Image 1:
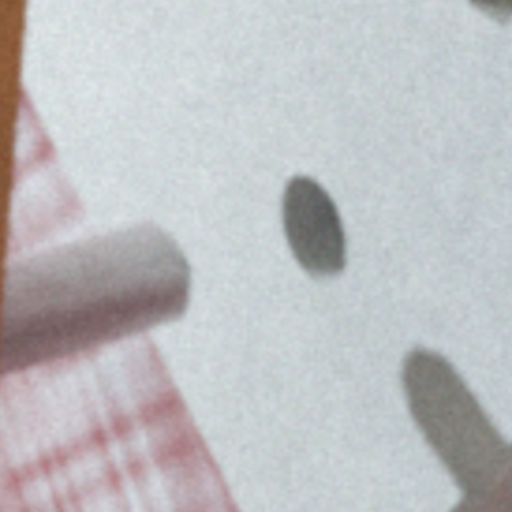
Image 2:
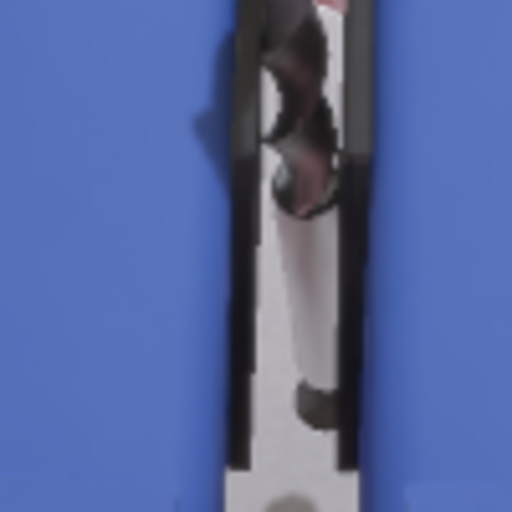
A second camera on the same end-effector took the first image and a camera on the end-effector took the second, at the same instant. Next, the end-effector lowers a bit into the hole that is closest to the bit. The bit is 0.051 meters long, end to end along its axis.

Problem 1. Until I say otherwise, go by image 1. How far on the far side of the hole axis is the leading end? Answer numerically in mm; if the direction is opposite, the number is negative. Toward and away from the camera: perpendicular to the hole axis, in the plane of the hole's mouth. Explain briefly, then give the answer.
Image 1: leading end at [169, 266], hole at [313, 229]
Image 2: leading end at [328, 362], hole at [326, 399]
Let g be the gap along the axis, d the offset away from image 1's camera, and s the offset downward in image 1
s ≈ 0.0 mm
In image 1 it looks 4.8 mm out along the axis: 0.87 g + 0.5 d = 4.8
In image 2 it looks 0.0 mm across the axis (right is positive): -0.69 d - 0.72 s = 0.0
Solving: g = 5.5 mm, d = 0.0 mm
Answer: 0.0

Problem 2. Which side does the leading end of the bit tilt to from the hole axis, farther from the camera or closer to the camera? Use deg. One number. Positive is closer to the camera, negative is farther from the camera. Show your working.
If it were straight, the bit would be seen about 63° from end-on
It's seen about 65° from end-on
Its rear end leans 65 - 63 = 2° farther from the camera, so its leading end points closer to the camera
Answer: +2
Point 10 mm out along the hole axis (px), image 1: [48, 297]
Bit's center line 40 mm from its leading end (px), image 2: [285, 20]
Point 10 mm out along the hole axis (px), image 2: [330, 330]
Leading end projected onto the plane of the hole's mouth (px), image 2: [326, 399]
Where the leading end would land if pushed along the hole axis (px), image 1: [313, 229]
